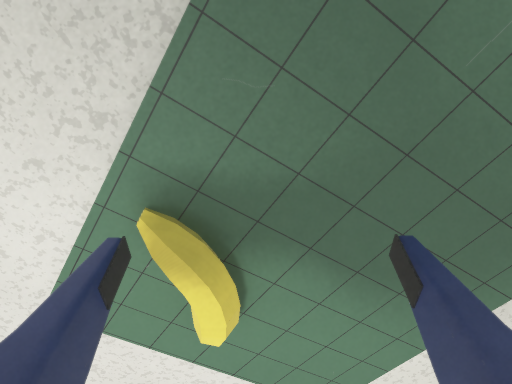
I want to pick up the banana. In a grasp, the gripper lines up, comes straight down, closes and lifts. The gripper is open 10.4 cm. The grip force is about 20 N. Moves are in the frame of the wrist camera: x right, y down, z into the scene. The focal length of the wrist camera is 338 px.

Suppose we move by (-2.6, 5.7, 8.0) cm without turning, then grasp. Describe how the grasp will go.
It's held firmly, and lifts cleanly.

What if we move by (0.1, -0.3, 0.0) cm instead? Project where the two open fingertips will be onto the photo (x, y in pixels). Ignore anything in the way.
(132, 237) and (395, 235)

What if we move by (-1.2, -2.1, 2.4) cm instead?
(122, 193) and (345, 191)

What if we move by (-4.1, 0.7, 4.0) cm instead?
(77, 247) and (279, 246)

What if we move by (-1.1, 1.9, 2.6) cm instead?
(125, 278) and (345, 277)
